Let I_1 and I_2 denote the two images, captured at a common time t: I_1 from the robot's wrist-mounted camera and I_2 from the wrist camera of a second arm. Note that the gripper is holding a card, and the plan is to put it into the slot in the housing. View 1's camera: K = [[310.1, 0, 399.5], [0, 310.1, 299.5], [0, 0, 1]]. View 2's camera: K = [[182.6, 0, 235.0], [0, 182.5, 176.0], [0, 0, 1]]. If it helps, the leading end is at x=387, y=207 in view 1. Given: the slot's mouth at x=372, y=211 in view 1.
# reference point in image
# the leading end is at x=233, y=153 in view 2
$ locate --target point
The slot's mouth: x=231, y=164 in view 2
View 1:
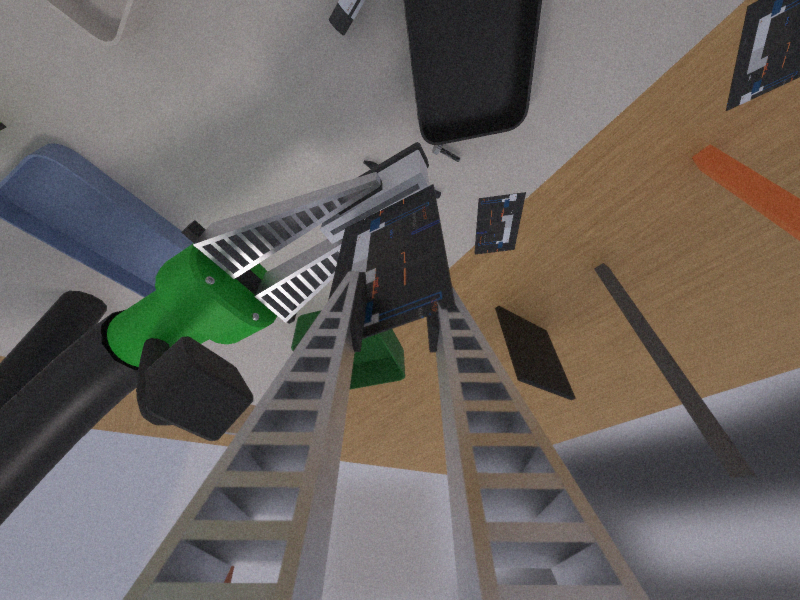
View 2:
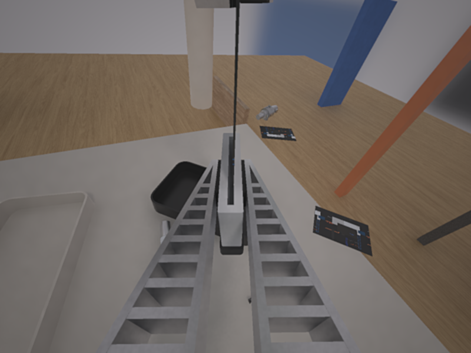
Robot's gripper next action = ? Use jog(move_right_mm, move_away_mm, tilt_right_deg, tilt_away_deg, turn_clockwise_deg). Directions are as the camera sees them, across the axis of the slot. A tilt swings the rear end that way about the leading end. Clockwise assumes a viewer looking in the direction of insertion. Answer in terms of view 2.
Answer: jog(-1.7, -8.2, -2, 1, -1)

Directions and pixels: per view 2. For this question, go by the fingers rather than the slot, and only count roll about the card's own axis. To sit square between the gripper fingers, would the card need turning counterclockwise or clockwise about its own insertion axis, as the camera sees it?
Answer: Clockwise

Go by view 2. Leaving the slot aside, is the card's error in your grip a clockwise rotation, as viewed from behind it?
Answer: No

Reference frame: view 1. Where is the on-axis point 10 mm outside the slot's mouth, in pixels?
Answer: x=371, y=220

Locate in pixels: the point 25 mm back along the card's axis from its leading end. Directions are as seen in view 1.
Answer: x=385, y=233

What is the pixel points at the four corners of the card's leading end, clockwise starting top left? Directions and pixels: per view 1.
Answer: x=347, y=227, x=430, y=185, x=431, y=186, x=348, y=228

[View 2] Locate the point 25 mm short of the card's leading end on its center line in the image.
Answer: x=235, y=113

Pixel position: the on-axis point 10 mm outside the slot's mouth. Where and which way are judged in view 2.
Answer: x=230, y=150

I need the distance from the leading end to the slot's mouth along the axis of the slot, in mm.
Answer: 1.4

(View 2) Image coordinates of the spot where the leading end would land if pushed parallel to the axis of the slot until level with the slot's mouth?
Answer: x=233, y=155

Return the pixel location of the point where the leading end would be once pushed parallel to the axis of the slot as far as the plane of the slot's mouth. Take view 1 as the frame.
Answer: x=387, y=206

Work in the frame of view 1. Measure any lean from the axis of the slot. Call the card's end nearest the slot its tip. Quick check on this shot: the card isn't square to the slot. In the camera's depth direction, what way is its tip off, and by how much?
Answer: Toward the camera, 2°

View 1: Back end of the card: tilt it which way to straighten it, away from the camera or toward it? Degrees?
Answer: Toward the camera, 2°
